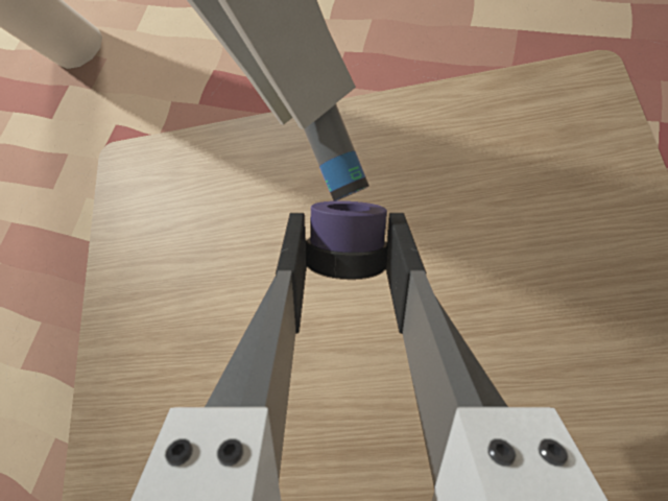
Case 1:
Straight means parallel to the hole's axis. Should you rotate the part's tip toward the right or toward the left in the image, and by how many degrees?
Toward the left, 26°
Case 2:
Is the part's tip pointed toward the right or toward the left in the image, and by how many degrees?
Toward the right, 26°
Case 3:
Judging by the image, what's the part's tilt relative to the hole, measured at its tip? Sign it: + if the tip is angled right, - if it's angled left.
26°
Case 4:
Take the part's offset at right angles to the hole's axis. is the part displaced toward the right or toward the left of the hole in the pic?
toward the right
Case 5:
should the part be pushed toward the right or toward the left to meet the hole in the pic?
toward the left
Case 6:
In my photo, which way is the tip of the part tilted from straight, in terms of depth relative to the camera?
Toward the camera
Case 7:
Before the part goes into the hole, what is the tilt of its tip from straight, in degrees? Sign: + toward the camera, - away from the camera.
+10°
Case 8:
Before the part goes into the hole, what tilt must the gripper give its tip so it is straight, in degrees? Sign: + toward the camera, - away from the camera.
-10°
